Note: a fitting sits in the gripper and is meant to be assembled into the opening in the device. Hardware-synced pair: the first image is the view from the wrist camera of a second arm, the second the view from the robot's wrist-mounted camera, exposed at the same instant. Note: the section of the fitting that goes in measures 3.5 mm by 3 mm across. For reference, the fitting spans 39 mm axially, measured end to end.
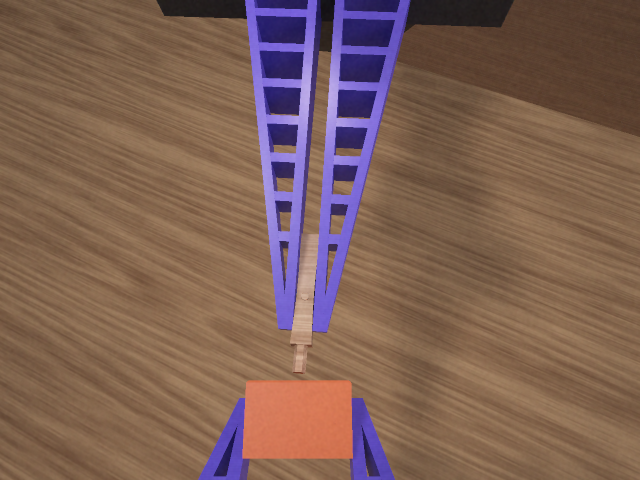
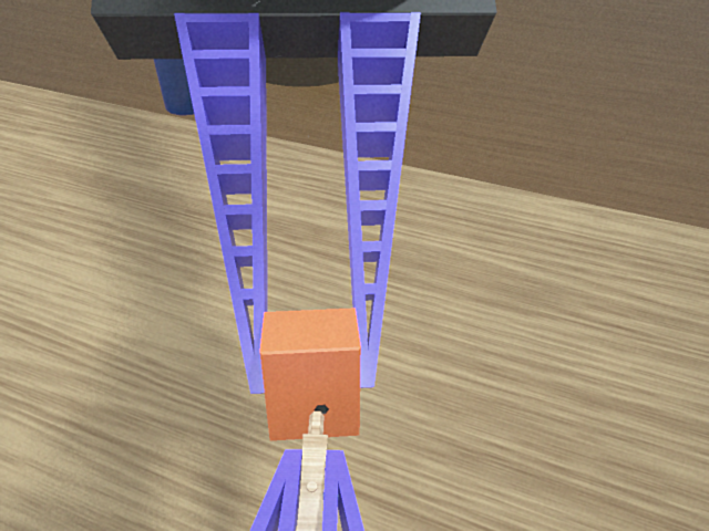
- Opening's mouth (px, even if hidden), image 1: (294, 384)
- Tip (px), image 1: (298, 372)
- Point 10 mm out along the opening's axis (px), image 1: (294, 345)
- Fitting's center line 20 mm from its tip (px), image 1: (305, 299)
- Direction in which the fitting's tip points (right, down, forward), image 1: [-0.08, 0.91, -0.40]
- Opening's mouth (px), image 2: (321, 409)
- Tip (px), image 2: (316, 415)
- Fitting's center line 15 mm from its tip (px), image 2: (313, 470)
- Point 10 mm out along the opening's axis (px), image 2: (322, 441)
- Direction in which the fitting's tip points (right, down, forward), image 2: [-0.01, -0.57, 0.82]
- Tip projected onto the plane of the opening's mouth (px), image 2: (316, 406)
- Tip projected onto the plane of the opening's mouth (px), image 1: (298, 384)

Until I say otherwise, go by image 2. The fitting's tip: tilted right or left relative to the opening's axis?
Right

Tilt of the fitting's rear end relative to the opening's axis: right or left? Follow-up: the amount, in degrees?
4° left

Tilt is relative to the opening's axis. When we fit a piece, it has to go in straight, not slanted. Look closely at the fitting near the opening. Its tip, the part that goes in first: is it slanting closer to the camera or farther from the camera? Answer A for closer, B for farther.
A

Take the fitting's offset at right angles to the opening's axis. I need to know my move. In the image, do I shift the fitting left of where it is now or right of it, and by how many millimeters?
Right of it, 1.2 mm

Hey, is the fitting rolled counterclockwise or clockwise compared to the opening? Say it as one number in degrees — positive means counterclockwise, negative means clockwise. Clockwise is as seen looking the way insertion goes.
-3

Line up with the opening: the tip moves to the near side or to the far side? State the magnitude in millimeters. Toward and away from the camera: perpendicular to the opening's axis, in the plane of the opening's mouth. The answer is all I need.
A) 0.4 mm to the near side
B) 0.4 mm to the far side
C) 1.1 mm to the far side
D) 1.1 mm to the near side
C

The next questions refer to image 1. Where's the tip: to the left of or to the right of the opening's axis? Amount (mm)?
1.1 mm right

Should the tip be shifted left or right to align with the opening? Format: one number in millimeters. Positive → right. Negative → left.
-1.1
